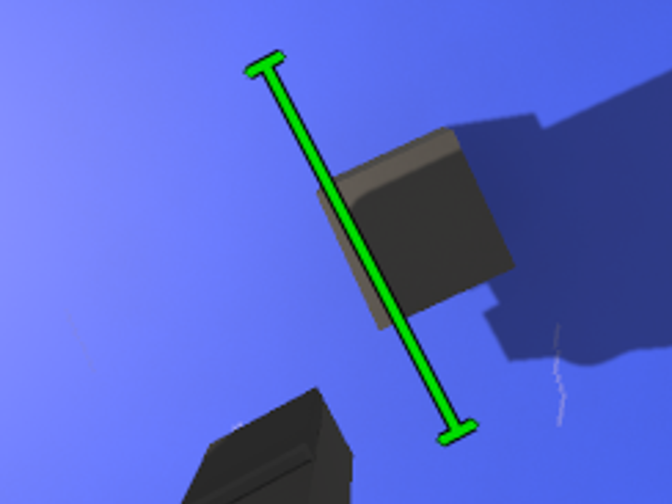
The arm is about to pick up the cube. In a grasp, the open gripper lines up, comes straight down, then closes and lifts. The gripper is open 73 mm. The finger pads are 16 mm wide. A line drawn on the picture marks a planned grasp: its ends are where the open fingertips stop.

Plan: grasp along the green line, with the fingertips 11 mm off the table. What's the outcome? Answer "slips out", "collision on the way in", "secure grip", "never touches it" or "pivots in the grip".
secure grip
